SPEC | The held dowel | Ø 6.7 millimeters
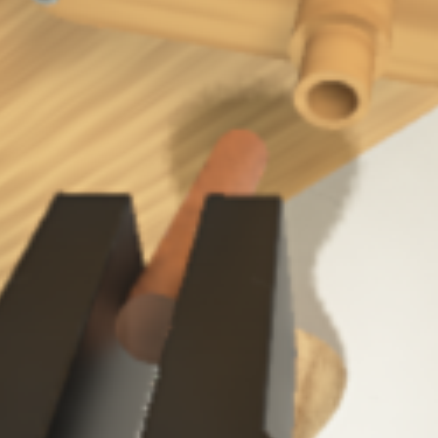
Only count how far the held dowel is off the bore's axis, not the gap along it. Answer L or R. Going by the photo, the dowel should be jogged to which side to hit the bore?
R
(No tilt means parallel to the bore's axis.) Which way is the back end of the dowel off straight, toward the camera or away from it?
Toward the camera, by 21°.
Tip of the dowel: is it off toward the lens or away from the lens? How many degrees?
Away from the lens, 21°
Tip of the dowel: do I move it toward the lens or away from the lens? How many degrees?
Toward the lens, 21°
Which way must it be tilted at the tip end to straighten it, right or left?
left
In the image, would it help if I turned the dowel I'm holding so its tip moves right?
No
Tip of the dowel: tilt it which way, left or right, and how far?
5° to the left
